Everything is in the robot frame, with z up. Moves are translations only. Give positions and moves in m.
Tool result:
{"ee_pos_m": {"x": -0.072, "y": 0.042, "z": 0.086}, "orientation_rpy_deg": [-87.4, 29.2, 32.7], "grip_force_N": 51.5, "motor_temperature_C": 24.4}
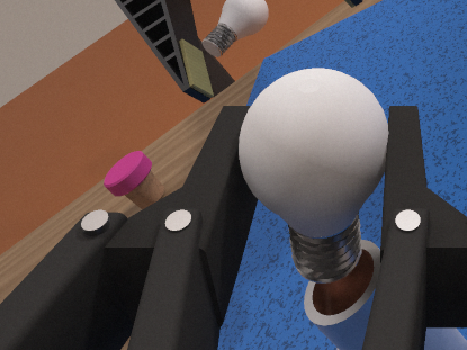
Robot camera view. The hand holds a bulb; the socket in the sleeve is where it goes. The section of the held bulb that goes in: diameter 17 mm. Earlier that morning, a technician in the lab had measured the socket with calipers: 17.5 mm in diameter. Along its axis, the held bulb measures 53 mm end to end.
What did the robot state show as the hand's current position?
{"x": -0.072, "y": 0.042, "z": 0.086}
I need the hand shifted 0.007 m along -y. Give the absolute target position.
{"x": -0.072, "y": 0.035, "z": 0.086}
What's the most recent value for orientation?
[-87.4, 29.2, 32.7]
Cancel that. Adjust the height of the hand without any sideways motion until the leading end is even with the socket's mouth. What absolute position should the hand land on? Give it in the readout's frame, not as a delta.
{"x": -0.072, "y": 0.042, "z": 0.080}
